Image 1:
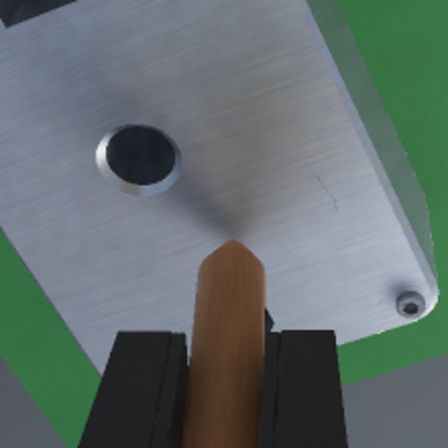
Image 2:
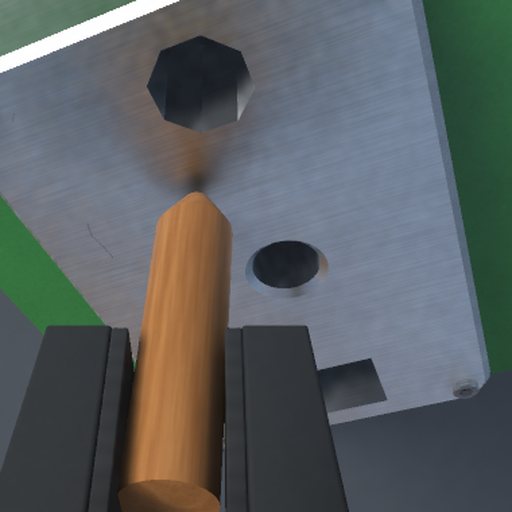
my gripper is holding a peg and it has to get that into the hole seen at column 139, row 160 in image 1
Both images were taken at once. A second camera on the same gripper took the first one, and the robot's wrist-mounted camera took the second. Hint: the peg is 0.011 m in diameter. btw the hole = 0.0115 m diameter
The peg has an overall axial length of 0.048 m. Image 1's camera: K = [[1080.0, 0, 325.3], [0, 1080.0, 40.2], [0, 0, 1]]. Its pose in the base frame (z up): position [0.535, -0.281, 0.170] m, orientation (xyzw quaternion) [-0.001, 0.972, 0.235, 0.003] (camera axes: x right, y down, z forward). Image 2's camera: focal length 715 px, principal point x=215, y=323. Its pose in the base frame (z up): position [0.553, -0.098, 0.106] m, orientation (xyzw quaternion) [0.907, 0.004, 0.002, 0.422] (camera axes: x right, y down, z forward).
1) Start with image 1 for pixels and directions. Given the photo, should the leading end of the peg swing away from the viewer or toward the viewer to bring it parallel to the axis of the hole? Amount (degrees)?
toward, 1 deg
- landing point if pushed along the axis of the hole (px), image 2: x=197, y=193
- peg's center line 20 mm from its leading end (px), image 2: x=187, y=303
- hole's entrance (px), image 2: x=286, y=270
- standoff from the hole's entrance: 2 mm
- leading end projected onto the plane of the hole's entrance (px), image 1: x=234, y=242

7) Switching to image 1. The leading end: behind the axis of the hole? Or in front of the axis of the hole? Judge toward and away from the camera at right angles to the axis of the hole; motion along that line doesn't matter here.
behind

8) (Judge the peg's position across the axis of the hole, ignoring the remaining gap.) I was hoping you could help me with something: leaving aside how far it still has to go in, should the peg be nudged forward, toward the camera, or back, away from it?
forward
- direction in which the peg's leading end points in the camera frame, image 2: [0.05, -0.77, 0.64]
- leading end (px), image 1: x=233, y=249
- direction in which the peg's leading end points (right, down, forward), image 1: [-0.04, -0.45, 0.89]
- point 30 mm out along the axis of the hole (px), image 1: x=104, y=281
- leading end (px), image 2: x=197, y=202

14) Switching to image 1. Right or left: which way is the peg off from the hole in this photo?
It's off to the right.

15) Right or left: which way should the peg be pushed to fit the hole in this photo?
It should be pushed to the left.

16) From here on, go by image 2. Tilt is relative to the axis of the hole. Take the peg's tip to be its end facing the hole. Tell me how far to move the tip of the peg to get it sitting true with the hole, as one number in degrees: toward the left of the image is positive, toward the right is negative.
3°

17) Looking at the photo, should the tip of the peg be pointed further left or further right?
It should be pointed further left.
